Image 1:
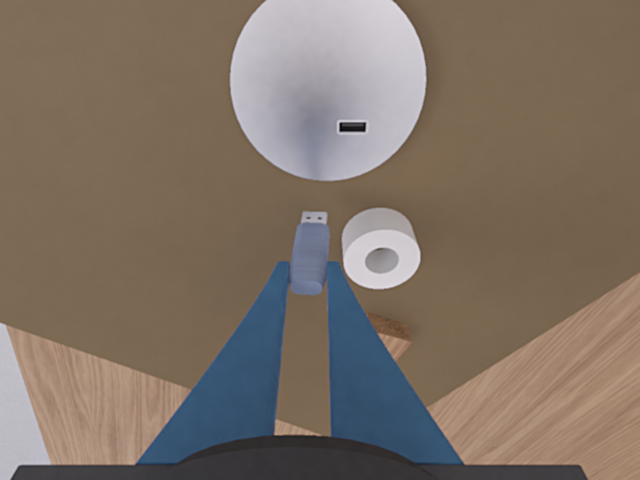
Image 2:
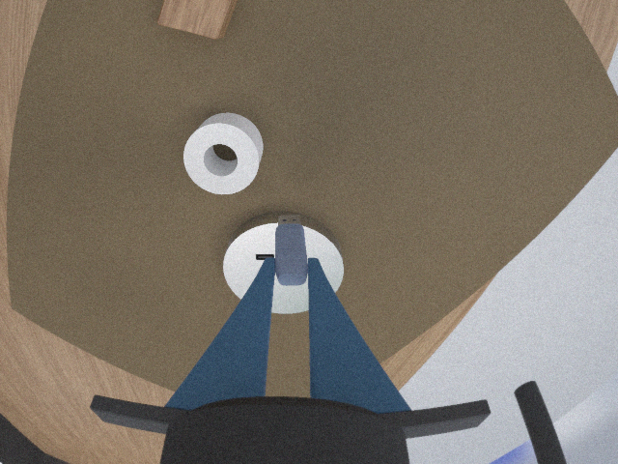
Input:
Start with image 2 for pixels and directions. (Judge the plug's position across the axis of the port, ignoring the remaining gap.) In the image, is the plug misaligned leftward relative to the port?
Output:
No
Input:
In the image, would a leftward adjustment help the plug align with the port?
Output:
Yes
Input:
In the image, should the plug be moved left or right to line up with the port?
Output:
Left
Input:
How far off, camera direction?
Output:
40.8 mm too close to the camera.
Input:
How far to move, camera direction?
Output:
40.8 mm away from the camera.
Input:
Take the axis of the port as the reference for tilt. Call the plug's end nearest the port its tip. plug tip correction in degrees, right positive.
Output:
3
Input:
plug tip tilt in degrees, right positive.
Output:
-3
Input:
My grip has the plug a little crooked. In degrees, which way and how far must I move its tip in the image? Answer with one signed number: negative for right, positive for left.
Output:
-3°
